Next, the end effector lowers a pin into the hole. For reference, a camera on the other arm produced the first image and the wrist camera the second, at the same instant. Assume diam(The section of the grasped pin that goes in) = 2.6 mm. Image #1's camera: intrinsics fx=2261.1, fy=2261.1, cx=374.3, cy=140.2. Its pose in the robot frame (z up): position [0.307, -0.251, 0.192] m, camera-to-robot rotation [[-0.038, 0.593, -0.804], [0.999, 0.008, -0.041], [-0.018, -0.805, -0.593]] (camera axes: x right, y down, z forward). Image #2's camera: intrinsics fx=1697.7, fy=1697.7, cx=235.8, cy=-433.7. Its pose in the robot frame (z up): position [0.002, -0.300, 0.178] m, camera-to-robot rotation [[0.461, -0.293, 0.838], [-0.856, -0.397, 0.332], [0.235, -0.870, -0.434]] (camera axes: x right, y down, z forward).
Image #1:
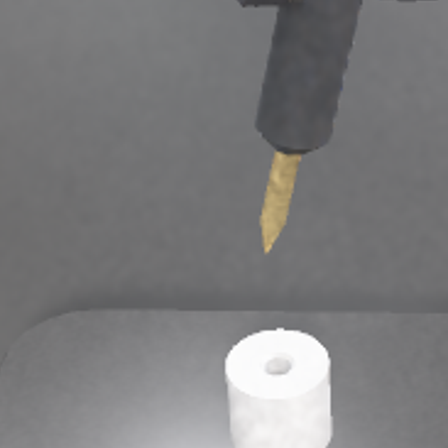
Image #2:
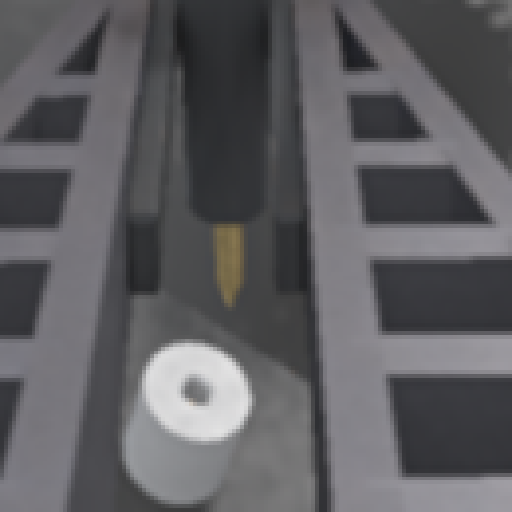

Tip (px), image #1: (266, 252)
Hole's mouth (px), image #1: (277, 363)
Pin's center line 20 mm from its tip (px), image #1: (301, 89)
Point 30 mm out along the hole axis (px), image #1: (264, 143)
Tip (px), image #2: (230, 304)
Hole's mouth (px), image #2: (197, 390)
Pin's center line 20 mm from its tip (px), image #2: (226, 157)
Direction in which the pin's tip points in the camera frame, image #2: [0.01, 0.89, 0.45]
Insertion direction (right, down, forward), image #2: [-0.24, 0.87, 0.43]
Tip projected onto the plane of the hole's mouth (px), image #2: (196, 402)
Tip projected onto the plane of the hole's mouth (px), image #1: (272, 356)
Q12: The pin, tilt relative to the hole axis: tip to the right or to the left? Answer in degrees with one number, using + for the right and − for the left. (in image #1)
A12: -13
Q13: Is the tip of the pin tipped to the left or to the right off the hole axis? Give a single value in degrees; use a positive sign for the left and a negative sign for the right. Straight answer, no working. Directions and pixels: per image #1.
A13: 13
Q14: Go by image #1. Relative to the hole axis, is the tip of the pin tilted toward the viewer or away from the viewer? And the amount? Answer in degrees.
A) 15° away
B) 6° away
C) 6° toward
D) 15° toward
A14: C
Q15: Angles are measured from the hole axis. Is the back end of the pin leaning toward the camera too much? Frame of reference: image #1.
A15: No
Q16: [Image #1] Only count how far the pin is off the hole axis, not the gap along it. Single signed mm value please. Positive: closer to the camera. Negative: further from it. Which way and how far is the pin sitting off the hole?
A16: -1
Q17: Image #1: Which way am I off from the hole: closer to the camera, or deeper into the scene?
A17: Deeper into the scene.
